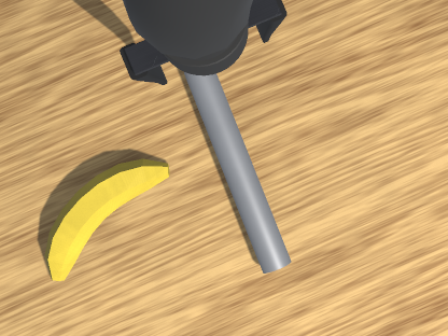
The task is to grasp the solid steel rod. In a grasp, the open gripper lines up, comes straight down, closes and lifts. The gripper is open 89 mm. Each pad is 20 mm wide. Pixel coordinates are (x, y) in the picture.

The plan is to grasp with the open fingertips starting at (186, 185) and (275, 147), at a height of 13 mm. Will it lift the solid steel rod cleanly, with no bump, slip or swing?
Yes.
